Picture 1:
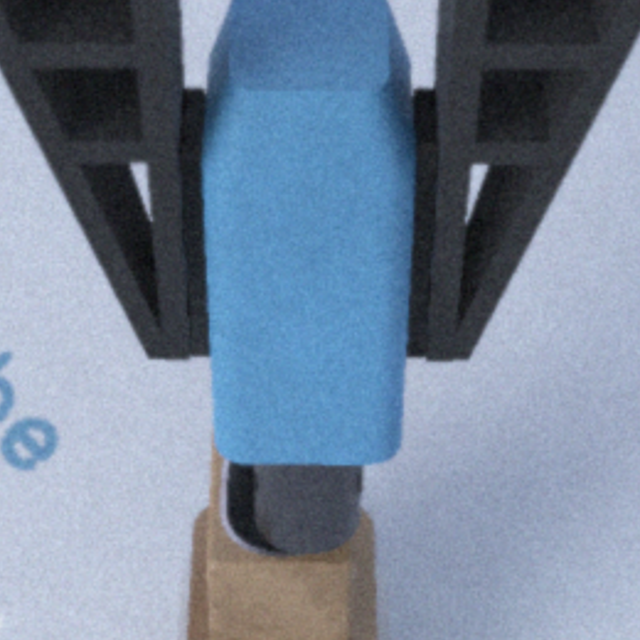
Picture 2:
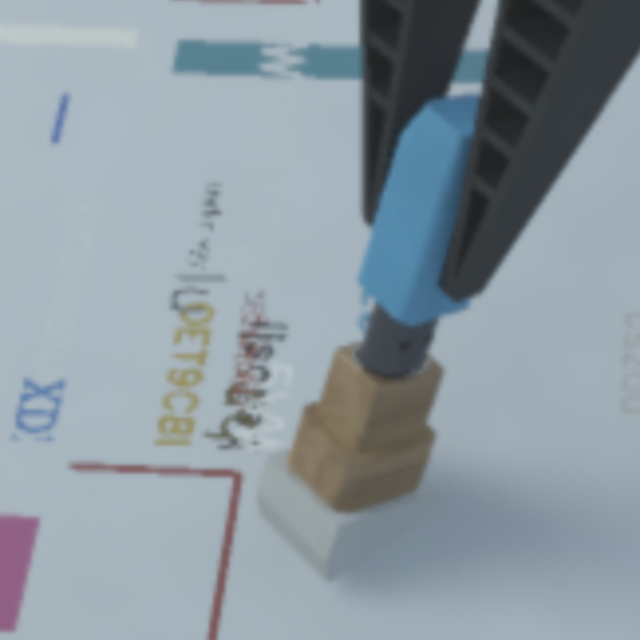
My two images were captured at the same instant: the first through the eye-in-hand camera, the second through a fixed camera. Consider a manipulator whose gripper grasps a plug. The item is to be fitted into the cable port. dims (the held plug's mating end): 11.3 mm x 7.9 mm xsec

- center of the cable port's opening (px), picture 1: (281, 491)
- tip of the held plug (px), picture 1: (307, 496)
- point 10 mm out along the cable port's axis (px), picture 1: (280, 404)
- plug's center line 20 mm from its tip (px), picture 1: (308, 312)
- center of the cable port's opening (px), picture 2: (390, 357)
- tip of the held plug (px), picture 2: (392, 357)
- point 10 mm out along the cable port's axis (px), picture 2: (407, 305)
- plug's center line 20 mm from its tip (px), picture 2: (426, 251)
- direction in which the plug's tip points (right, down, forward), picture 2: [-0.27, 0.84, 0.48]
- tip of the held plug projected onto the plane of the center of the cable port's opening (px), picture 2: (388, 368)
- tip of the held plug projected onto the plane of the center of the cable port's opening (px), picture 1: (307, 513)
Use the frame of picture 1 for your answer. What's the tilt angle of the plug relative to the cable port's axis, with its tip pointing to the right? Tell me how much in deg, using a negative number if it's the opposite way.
0
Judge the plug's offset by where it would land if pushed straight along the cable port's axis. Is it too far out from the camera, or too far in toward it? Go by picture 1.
Too far in toward the camera, 2.2 mm.
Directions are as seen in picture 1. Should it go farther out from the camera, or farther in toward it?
Farther out from the camera, 2.2 mm.
